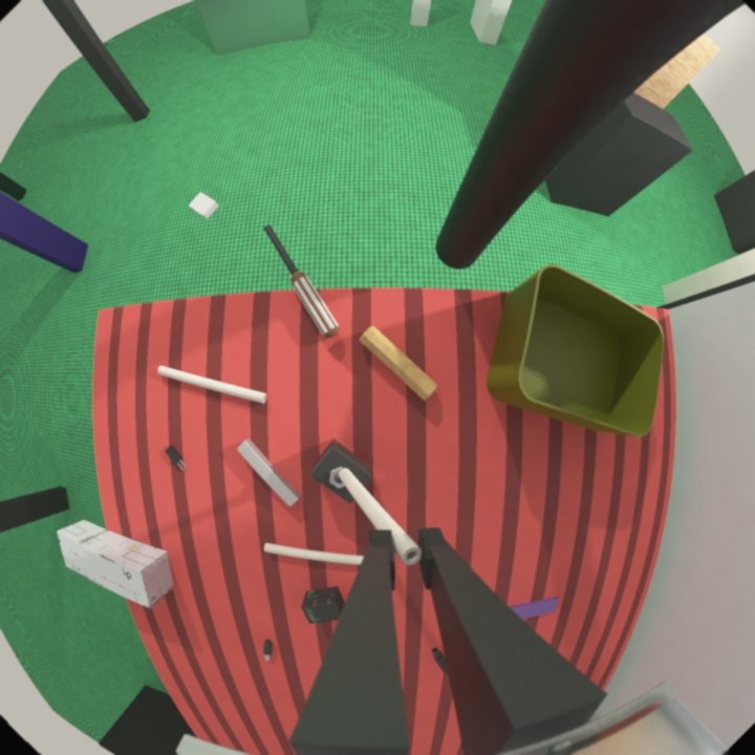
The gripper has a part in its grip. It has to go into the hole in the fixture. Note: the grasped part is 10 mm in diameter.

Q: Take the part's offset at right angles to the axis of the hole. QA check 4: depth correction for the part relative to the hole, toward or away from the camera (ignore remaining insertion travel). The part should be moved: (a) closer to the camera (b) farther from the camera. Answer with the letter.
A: b
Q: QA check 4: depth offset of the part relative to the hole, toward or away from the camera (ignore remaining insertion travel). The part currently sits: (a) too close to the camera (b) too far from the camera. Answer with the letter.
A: a
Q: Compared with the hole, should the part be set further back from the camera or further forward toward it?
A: Further back
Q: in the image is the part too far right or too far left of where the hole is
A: too far right
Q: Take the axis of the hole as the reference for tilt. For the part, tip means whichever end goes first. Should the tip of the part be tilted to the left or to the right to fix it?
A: The tip should be tilted to the right.
